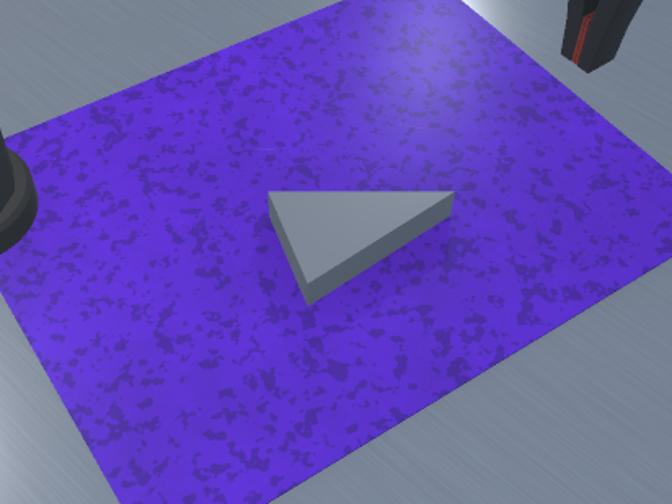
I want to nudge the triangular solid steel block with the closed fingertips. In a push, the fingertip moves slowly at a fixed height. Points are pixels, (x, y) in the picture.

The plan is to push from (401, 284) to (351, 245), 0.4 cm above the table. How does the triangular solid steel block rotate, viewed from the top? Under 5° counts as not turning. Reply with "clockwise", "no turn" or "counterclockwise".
no turn

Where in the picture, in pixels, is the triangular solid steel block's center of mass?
(343, 232)

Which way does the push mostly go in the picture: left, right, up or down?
left
